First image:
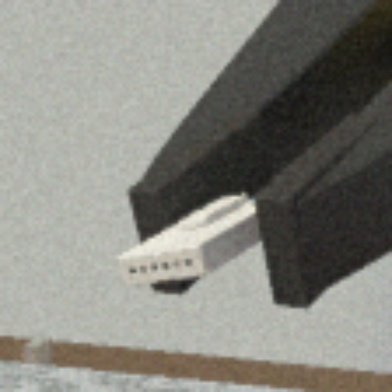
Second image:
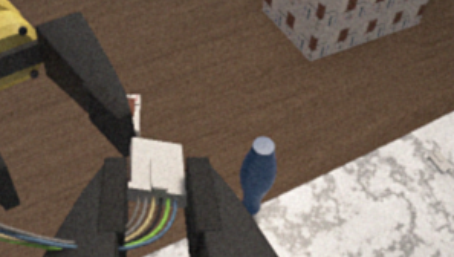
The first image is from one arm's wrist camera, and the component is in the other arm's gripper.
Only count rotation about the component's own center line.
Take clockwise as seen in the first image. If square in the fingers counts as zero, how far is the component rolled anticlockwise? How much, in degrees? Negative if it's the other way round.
12
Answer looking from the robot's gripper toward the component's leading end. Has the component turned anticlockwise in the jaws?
no
